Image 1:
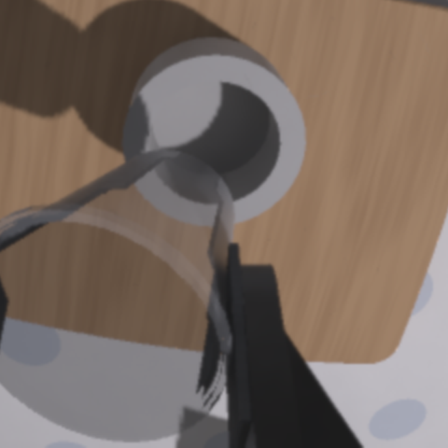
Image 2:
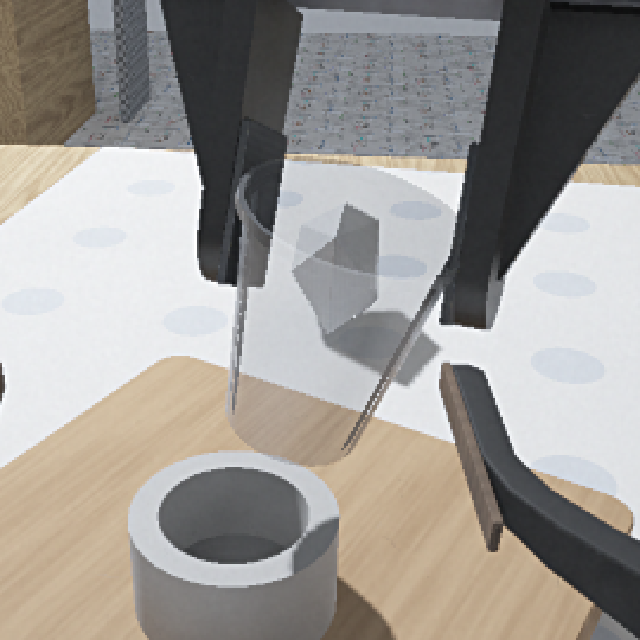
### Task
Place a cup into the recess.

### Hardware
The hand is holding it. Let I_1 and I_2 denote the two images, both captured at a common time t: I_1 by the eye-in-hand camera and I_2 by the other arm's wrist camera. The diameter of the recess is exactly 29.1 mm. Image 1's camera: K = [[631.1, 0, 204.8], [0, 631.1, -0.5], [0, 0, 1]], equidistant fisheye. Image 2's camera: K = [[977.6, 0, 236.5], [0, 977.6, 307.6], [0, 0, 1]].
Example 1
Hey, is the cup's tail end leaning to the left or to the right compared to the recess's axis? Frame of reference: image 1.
Left

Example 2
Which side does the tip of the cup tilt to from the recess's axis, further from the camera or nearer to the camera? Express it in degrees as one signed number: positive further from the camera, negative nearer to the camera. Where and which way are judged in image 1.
2

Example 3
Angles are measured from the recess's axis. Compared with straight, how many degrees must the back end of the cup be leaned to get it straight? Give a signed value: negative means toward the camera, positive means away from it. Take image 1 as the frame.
+2°

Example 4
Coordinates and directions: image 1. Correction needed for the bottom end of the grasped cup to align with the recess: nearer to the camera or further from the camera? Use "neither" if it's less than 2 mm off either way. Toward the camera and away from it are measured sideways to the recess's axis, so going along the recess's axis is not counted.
Nearer

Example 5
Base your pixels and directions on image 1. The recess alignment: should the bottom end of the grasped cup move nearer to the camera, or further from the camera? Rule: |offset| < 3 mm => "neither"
Nearer

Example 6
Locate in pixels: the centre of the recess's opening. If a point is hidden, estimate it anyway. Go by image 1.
(214, 145)

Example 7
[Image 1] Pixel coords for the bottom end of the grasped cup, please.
(170, 210)

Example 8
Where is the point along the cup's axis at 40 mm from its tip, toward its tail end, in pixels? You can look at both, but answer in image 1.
(93, 325)

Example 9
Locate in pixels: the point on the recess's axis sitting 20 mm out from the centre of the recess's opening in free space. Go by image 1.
(219, 181)

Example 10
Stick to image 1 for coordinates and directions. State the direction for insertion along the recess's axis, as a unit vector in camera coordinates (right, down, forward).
[-0.03, -0.12, 0.99]

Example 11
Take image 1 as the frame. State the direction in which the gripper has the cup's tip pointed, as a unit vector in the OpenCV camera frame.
[0.21, -0.10, 0.97]

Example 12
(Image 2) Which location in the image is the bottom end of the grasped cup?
(292, 418)

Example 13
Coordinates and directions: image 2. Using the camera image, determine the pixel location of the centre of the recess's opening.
(233, 512)

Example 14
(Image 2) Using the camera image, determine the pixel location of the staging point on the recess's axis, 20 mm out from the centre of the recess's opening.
(232, 425)

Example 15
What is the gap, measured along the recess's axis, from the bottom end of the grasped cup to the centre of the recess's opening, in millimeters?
20.1 mm

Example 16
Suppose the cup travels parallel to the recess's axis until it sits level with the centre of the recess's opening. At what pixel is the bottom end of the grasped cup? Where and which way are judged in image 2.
(291, 505)

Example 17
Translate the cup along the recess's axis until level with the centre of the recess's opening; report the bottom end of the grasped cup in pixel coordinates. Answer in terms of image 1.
(171, 171)

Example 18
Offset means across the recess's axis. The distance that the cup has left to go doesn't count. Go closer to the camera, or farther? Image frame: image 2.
Closer.
